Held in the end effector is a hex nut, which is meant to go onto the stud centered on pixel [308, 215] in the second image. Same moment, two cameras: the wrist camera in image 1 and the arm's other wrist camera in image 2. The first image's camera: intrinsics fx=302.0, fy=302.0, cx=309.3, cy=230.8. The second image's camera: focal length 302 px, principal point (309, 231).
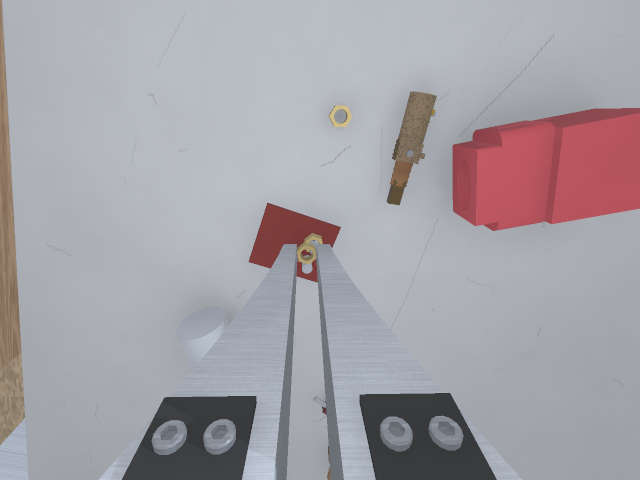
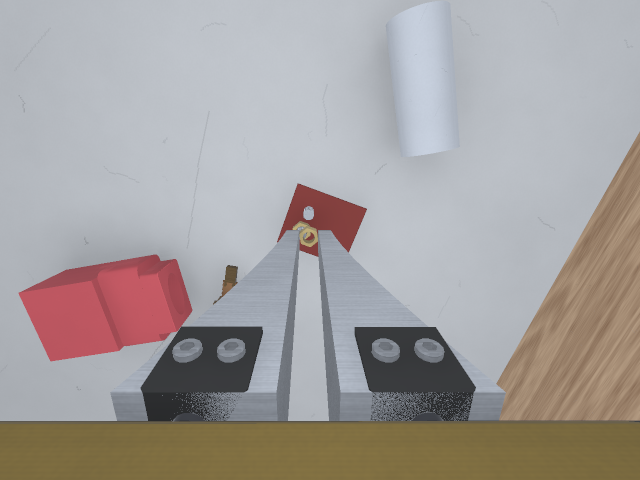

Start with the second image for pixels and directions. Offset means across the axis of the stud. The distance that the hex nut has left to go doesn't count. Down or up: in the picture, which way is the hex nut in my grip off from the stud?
down
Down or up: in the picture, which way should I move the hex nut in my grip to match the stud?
up
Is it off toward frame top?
No
